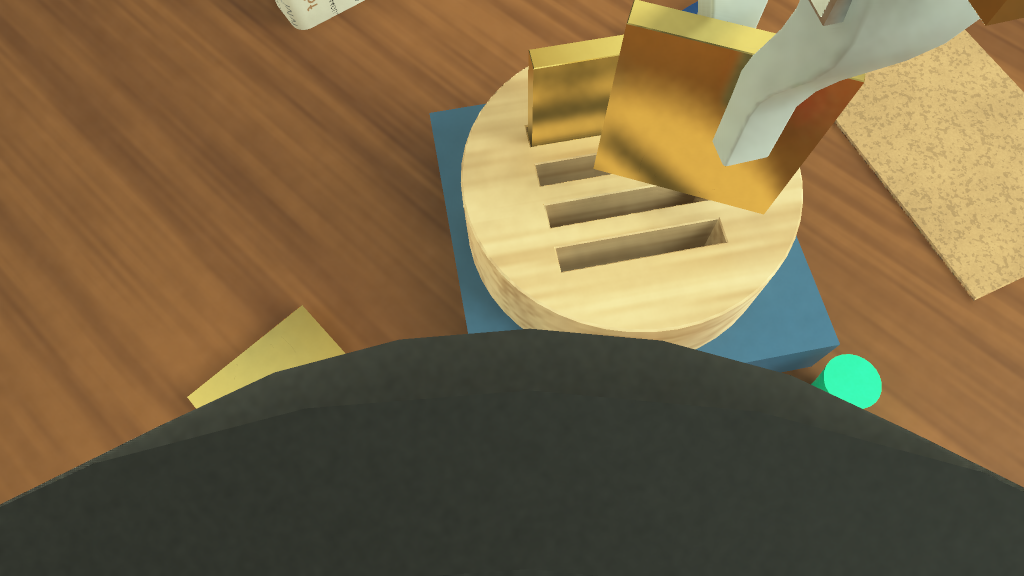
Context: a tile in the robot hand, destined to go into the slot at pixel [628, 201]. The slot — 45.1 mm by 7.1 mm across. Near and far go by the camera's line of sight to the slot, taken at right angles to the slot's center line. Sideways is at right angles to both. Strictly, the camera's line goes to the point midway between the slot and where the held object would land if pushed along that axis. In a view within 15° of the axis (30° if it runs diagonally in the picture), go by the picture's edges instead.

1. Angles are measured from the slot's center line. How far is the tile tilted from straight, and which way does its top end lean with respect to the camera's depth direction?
2 degrees, top end toward the camera
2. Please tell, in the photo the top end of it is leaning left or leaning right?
right
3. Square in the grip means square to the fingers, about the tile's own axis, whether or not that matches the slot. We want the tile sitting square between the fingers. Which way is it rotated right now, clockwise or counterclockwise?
Right now it's rotated clockwise, by 31°.
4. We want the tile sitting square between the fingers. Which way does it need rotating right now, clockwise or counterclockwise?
It needs rotating counterclockwise, by 31°.
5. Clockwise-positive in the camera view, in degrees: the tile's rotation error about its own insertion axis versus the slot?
28°
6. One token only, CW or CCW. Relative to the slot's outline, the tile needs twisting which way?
CCW
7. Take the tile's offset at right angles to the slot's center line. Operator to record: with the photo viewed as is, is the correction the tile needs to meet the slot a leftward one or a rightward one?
Leftward
